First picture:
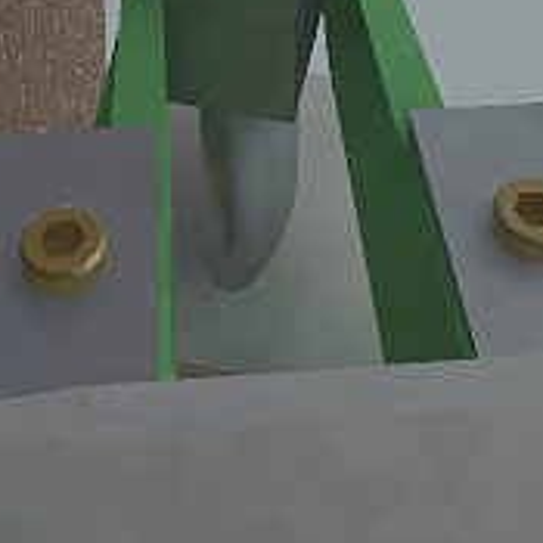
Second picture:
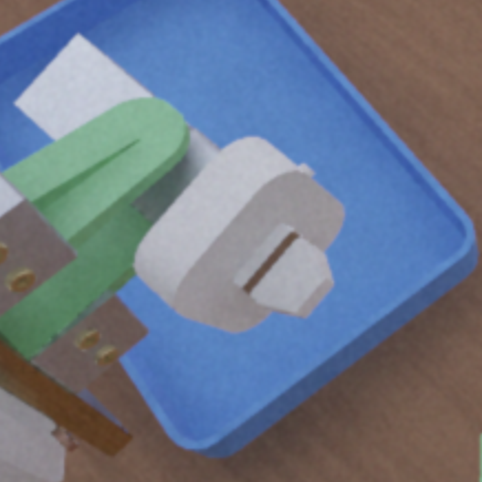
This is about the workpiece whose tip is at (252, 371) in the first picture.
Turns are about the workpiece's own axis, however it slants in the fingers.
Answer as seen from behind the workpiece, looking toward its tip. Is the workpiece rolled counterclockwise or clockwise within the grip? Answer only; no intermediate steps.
clockwise
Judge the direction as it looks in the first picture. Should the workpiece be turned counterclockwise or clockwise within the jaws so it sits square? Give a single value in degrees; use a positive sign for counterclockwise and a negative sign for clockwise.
17.6
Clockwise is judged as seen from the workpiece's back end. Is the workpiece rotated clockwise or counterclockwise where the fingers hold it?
clockwise
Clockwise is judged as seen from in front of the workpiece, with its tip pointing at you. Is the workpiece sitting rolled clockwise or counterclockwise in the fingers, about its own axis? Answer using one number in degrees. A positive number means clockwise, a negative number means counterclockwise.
-17.6
